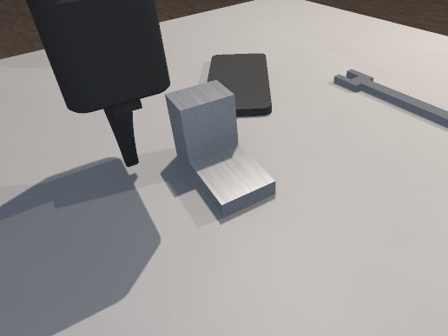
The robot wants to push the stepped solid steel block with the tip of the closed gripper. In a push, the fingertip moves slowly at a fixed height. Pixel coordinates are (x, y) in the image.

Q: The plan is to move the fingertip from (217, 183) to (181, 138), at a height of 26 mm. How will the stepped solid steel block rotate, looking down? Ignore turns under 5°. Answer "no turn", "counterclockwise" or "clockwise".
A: clockwise
